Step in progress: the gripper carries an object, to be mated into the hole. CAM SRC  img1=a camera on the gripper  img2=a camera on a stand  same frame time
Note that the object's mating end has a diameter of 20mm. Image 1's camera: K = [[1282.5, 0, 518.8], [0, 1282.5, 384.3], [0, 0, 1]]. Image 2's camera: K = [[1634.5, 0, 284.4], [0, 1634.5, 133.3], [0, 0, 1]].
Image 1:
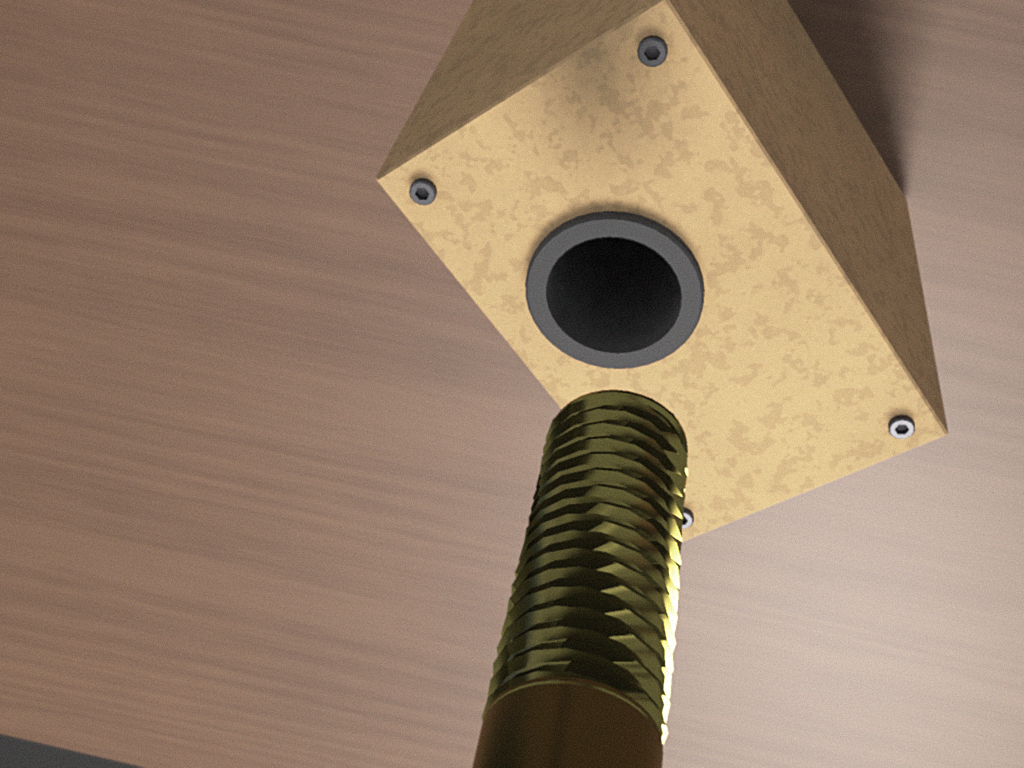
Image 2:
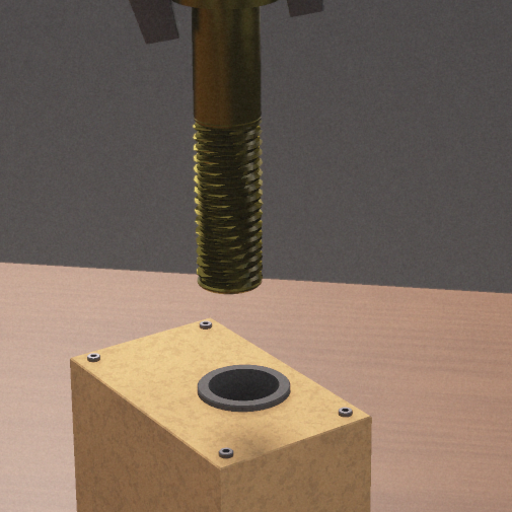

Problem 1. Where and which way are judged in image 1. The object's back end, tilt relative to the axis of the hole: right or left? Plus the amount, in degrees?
0°
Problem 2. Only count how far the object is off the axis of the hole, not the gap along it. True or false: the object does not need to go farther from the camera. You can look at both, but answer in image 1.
True
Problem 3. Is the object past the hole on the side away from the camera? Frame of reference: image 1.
Yes
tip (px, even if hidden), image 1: [618, 443]
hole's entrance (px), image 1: [613, 296]
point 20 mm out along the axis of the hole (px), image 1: [599, 369]
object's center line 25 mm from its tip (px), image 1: [598, 570]
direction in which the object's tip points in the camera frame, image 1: [0.16, -0.58, 0.80]
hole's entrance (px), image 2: [243, 384]
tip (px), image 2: [229, 282]
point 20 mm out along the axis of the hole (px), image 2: [243, 323]
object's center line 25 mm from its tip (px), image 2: [228, 202]
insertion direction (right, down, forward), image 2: [0.00, 0.95, 0.31]
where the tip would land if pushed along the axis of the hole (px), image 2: [231, 378]
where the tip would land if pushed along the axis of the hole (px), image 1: [637, 321]
